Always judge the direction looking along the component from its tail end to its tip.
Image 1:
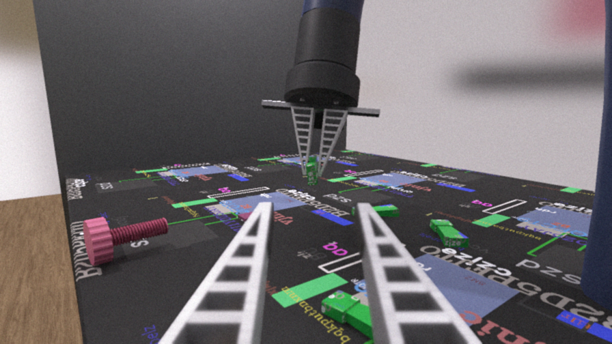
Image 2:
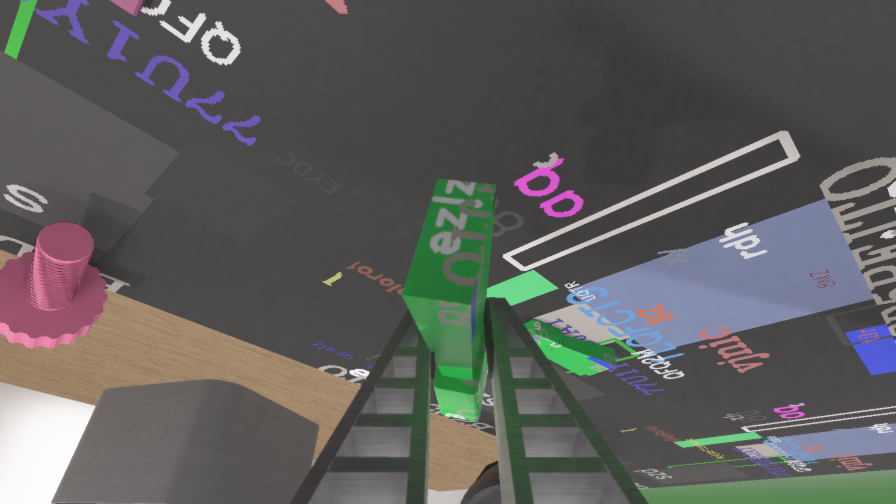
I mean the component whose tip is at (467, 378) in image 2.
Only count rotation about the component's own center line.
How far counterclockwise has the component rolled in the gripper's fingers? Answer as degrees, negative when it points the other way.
-12
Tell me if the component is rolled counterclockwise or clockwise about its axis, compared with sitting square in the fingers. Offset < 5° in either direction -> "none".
Clockwise
